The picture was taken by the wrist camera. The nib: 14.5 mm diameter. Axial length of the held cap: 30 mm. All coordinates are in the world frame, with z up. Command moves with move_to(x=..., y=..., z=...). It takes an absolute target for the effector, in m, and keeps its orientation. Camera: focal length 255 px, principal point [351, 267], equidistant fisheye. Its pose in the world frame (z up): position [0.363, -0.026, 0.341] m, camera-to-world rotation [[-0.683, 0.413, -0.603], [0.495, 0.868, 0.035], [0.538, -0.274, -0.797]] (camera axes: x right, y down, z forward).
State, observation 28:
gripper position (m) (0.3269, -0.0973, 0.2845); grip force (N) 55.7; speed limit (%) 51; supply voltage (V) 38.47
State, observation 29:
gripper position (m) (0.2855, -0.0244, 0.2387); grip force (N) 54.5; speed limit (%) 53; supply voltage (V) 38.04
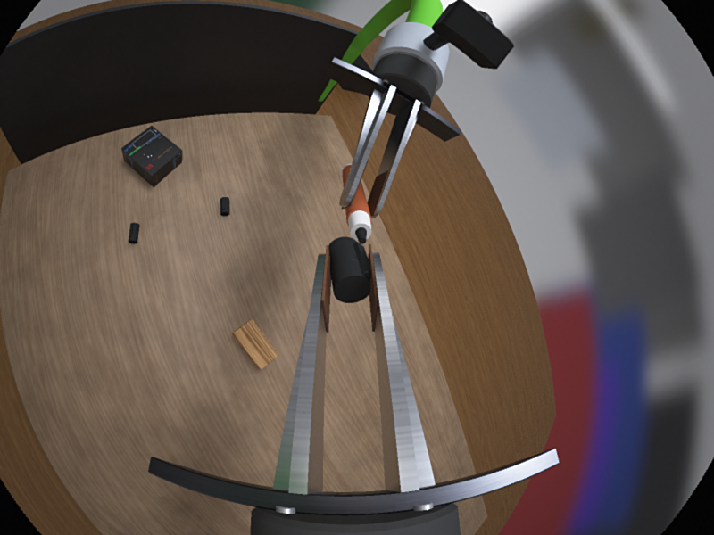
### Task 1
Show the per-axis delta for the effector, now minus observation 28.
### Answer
(-0.0414, 0.0729, -0.0458)
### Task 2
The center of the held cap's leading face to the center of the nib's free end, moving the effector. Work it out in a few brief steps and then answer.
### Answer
Now at (0.2855, -0.0244, 0.2387)
Move by (-0.0174, 0.0005, -0.0023)
x: 0.2855 - 0.0174 = 0.2681
y: -0.0244 + 0.0005 = -0.0239
z: 0.2387 - 0.0023 = 0.2364
So: move_to(x=0.2681, y=-0.0239, z=0.2364)
